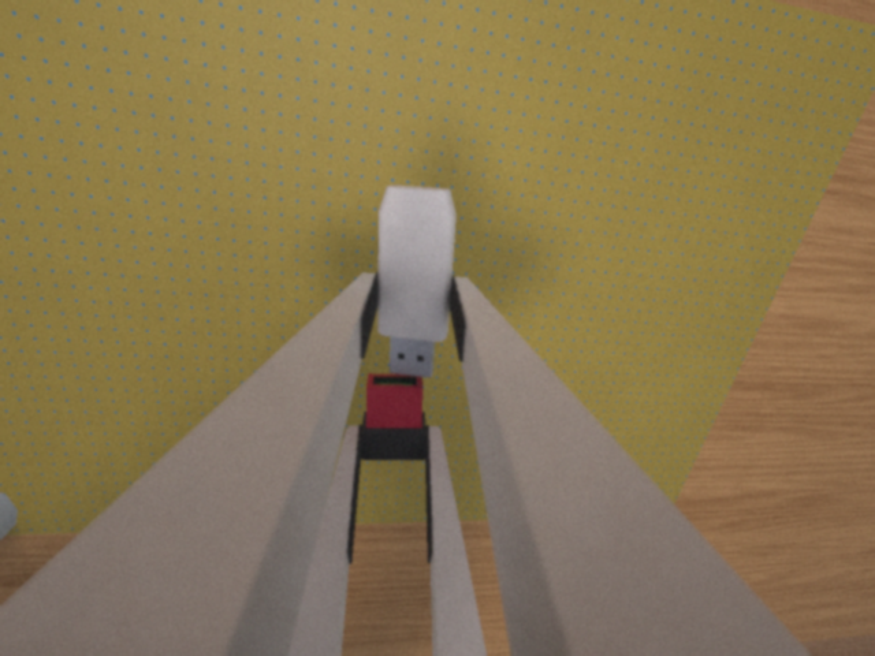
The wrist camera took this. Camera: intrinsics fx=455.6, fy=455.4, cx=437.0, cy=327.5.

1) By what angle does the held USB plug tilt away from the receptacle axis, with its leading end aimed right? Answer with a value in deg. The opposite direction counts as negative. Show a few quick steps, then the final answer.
Leading end at (411, 372)
50 mm back along its center line: (418, 190)
If it were straight, that would be at (418, 190)
The difference has a component of 0.0 px left
At about 4.1 px/mm, that's 0.0 / 4.1 = 0.0 mm
Its back end leans asin(0.0 / 50) = 0° that way
Answer: 0
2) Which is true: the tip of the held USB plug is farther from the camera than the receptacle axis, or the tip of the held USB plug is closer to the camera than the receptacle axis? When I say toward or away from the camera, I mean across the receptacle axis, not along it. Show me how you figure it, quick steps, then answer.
Leading end at (411, 372), receptacle at (395, 380)
Gap along the axis ≈ 1.7 mm
Pushed straight in, it lands at (411, 377)
Its miss has a component of 3.5 px farther from the camera
Scale that way ≈ 1.7 px/mm
Offset = 3.5 / 1.7 = 2.1 mm
Answer: Farther
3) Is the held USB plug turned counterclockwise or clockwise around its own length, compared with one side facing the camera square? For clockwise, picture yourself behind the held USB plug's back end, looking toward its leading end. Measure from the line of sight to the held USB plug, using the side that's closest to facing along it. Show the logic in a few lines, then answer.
Across its leading end, its midline runs from (391, 369) to (432, 374)
Square to the camera, that would run from (390, 371) to (432, 372)
So it's rolled about 11° clockwise
Answer: Clockwise
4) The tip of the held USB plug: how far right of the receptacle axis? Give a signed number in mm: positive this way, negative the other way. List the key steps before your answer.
Leading end at (411, 372), receptacle at (395, 380)
Gap along the axis ≈ 1.7 mm
Pushed straight in, it lands at (411, 377)
Its miss has a component of 16.2 px right
Scale that way ≈ 3.52 px/mm
Offset = 16.2 / 3.52 = 4.6 mm
Answer: 4.6
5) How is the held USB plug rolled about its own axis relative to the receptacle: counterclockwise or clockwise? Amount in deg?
13° clockwise
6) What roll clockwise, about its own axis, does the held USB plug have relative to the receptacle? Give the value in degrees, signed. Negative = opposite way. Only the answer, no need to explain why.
13
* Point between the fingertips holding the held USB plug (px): (414, 288)
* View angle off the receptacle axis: 61°
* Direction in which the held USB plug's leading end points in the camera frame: [-0.06, 0.92, 0.38]
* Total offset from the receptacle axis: 5.0 mm
